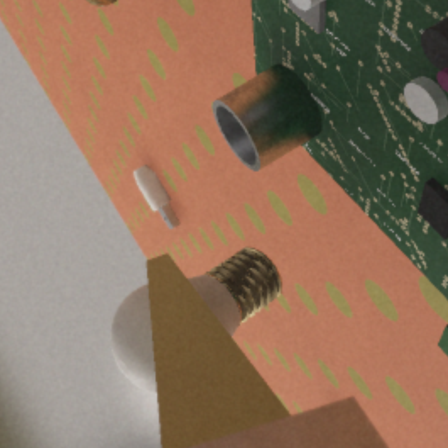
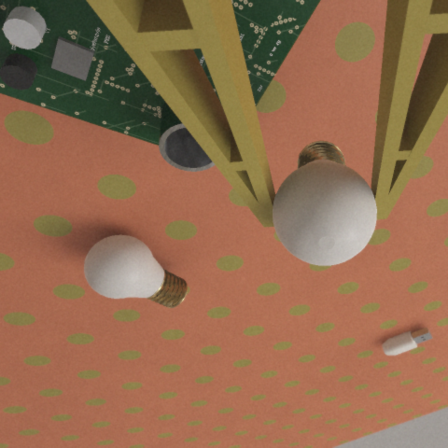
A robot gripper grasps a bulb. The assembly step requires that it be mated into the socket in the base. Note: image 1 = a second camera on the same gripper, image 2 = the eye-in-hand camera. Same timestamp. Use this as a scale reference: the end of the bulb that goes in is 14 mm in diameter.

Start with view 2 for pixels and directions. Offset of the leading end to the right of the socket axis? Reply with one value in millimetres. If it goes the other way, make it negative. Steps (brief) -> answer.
Leading end at (321, 161), socket at (192, 148)
Gap along the axis ≈ 5.9 mm
Pushed straight in, it lands at (317, 148)
Its miss has a component of 124.0 px to the right
Scale that way ≈ 3.48 px/mm
Offset = 124.0 / 3.48 = 35.6 mm
So: 35.6
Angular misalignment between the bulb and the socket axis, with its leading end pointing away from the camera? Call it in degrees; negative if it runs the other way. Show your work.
If it were straight, the bulb would be seen about 43° from end-on
It's seen about 24° from end-on
Its rear end leans 43 - 24 = 19° nearer to the camera, so its leading end points further from the camera
So: 19
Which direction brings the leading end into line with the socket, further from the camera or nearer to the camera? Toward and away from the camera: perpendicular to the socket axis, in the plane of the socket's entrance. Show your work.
View 2: leading end at (321, 161), socket at (192, 148)
View 1: leading end at (261, 271), socket at (235, 136)
Let g be the gap along the axis, d the offset away from view 2's camera, and s the offset to the right in view 2
s ≈ 35.7 mm
In view 2 it looks 2.0 mm out along the axis: 0.64 g + 0.75 d - 0.17 s = 2.0
In view 1 it looks 11.3 mm out along the axis: 0.96 g + 0.25 d + 0.12 s = 11.3
Solving: g = 5.8 mm, d = 5.8 mm
So: Nearer
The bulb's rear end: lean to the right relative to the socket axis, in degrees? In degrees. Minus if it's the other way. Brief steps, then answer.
Leading end at (321, 161)
30 mm back along its center line: (324, 214)
If it were straight, that would be at (344, 241)
The difference has a component of 18.7 px to the left
At about 4.09 px/mm, that's 18.7 / 4.09 = 4.6 mm
Its rear end leans asin(4.6 / 30) = 9° that way, so its leading end points to the right
So: -9
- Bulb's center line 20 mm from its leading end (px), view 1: (198, 315)
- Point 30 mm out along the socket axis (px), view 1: (113, 209)
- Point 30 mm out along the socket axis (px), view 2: (192, 230)
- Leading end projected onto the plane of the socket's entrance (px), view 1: (282, 258)
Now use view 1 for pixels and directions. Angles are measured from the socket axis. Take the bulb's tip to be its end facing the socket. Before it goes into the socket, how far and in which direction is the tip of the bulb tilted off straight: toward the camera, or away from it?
20° away from the camera
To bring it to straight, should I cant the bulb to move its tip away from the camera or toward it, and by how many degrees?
Tip toward the camera, 20°
